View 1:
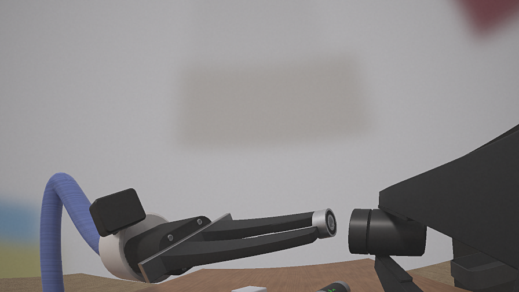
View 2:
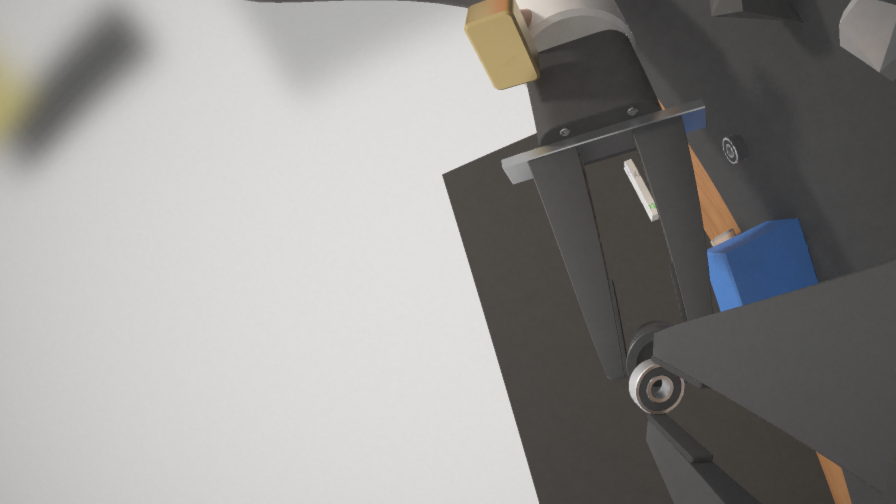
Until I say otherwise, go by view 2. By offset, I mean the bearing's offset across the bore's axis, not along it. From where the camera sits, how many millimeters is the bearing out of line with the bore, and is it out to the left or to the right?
3 mm, to the left
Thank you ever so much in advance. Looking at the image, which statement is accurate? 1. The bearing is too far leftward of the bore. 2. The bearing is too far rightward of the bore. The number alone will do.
1
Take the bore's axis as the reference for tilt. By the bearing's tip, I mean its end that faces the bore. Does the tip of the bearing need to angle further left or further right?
Further right
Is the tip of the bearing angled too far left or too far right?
Too far left
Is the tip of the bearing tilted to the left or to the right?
The tip is tilted to the left.
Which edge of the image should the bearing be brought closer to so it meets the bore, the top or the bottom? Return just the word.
top
